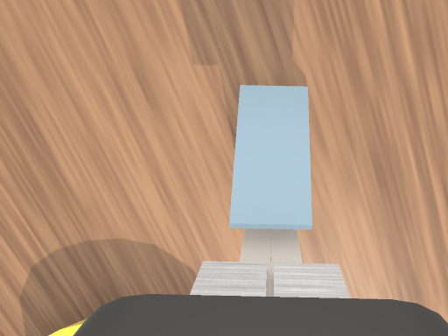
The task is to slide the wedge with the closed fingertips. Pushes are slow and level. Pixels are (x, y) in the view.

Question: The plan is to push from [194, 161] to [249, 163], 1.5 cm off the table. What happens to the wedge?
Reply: It slides along with almost no turn.
